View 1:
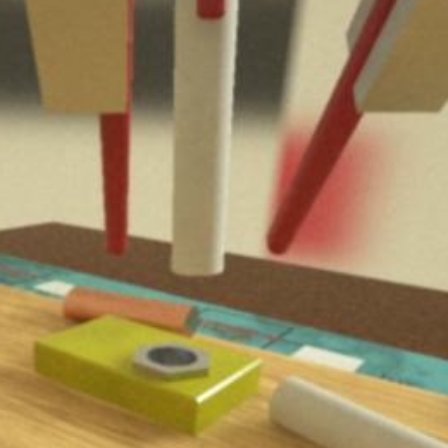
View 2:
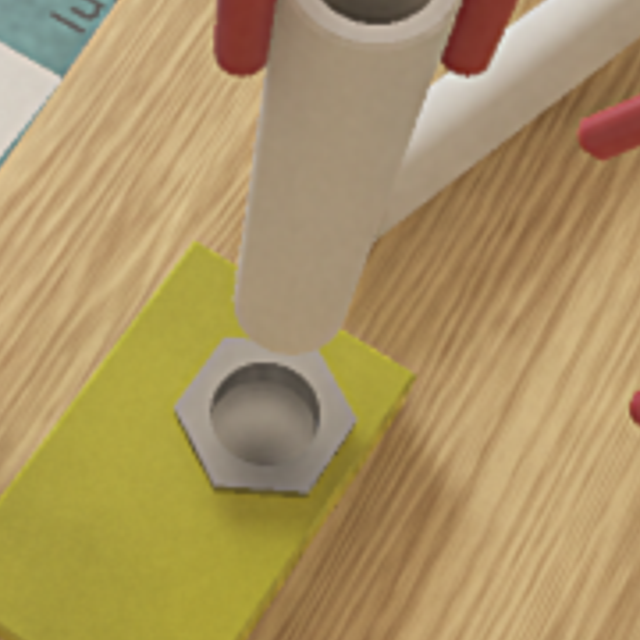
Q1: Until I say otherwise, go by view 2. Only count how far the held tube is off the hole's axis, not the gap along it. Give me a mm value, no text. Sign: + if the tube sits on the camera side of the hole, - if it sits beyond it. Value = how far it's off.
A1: -8
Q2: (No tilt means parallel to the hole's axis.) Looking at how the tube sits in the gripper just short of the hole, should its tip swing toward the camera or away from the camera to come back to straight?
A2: Its tip should swing 3° toward the camera.
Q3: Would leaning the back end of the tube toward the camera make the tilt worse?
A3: Yes
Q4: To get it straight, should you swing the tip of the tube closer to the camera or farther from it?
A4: closer
